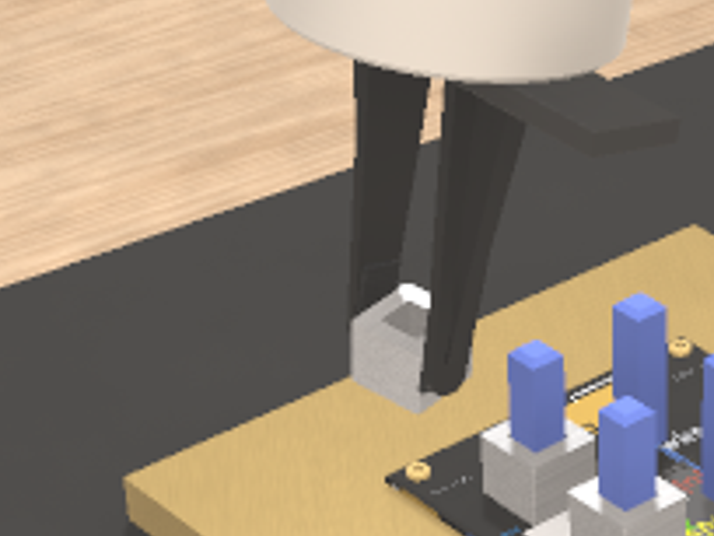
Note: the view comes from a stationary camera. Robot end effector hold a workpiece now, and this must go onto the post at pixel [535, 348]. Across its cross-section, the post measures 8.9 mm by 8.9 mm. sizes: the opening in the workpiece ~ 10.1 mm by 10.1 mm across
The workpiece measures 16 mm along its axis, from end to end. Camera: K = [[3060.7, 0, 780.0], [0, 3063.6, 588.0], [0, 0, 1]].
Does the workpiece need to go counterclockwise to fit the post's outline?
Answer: No

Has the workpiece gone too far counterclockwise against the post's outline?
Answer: Yes

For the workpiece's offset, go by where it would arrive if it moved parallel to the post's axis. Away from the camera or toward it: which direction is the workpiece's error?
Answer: Toward the camera.

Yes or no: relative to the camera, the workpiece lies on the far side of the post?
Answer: No

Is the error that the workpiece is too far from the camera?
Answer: No

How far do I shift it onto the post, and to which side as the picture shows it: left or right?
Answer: 27.2 mm to the right

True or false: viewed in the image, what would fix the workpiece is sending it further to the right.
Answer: True

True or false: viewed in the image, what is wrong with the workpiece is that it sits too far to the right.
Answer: False

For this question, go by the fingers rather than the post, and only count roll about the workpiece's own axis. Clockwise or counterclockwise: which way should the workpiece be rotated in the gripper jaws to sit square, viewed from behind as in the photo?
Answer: Clockwise

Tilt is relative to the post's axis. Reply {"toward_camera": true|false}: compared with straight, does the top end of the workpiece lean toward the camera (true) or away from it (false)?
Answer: {"toward_camera": true}

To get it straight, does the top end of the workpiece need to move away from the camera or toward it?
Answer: Away
